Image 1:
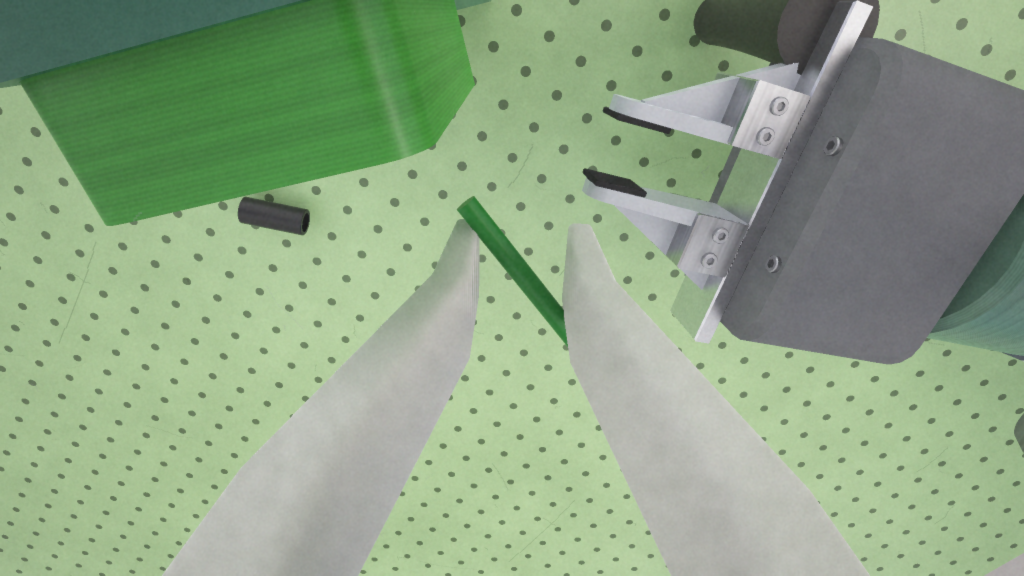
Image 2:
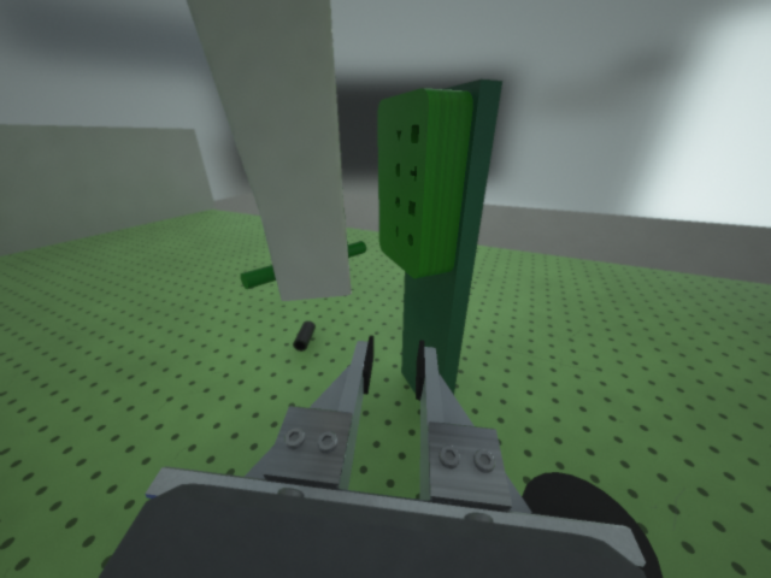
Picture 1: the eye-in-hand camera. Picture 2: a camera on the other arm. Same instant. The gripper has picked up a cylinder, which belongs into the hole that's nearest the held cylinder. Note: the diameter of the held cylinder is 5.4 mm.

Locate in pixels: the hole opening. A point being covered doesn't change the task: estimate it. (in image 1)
(429, 101)
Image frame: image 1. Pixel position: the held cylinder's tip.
(465, 203)
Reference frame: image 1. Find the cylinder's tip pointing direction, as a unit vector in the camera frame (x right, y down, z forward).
[-0.60, -0.74, -0.32]
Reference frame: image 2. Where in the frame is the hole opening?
(410, 240)
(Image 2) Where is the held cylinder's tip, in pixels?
(362, 247)
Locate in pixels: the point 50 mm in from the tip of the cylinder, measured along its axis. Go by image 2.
(244, 281)
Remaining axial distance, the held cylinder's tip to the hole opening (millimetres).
24.2 mm
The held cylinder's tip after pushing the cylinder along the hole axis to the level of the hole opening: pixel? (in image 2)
(412, 240)
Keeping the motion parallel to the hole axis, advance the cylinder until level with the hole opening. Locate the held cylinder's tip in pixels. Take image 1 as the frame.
(436, 99)
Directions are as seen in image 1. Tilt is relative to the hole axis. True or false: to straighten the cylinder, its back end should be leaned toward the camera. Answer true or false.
false
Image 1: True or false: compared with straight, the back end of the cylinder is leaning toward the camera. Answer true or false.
true
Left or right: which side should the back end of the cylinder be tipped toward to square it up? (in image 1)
Left
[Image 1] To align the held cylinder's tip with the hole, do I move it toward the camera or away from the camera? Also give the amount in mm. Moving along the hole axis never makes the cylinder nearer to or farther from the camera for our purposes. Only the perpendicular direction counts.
away, 0.9 mm
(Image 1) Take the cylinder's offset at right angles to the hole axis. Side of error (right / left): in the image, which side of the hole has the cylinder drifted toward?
Right
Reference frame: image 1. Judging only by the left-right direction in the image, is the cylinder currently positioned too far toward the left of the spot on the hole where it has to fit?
No
